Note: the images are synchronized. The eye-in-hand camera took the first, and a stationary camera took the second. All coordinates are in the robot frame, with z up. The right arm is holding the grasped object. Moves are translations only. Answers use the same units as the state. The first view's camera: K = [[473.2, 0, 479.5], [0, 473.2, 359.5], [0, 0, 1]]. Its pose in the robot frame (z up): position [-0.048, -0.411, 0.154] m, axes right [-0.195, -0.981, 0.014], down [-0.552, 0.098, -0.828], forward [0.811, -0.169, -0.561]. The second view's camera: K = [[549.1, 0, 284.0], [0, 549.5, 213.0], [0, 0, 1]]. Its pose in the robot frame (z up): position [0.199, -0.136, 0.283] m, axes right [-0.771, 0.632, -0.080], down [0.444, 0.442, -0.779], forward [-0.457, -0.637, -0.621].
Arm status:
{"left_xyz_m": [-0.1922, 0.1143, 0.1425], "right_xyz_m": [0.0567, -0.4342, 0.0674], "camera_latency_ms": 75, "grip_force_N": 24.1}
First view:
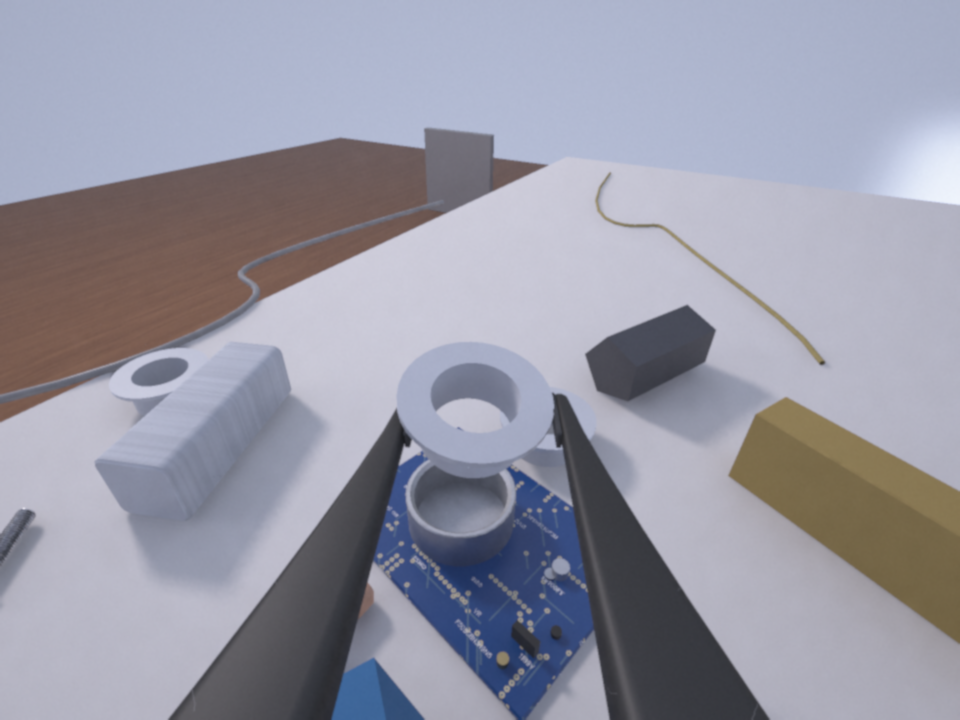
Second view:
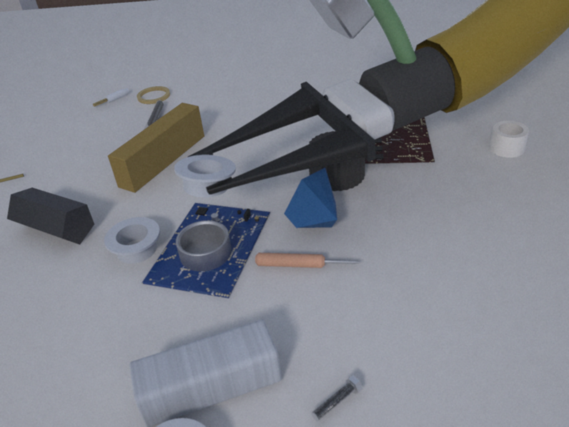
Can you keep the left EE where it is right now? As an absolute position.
[-0.1922, 0.1143, 0.1425]
